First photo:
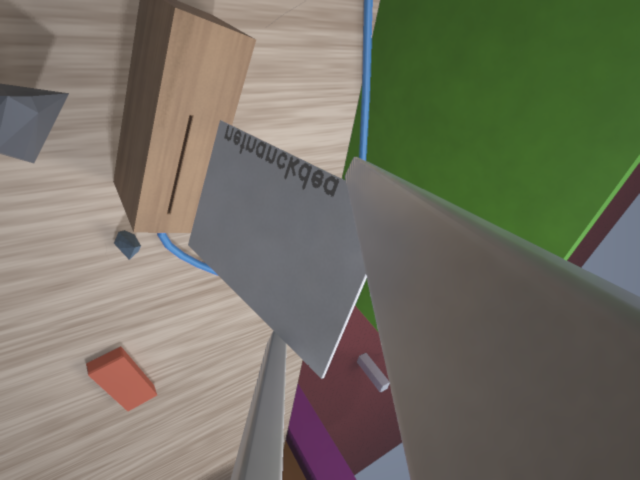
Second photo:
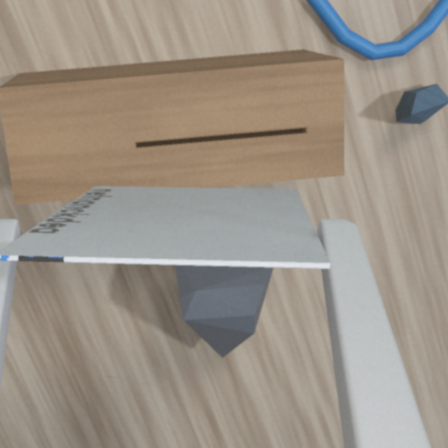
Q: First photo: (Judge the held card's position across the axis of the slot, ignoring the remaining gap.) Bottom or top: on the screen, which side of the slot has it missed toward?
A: top
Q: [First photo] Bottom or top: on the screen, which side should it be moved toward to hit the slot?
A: bottom
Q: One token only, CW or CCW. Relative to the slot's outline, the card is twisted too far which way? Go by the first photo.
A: CW
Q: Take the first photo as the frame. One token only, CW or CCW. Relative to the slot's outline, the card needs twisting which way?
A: CCW
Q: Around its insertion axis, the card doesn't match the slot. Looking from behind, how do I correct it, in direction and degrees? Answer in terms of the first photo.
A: Counter-clockwise by 4°
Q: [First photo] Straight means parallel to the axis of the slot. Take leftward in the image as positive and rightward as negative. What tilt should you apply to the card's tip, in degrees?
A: -9°
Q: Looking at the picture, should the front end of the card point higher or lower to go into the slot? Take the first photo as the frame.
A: higher
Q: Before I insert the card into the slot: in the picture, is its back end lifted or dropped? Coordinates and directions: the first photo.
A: Lifted
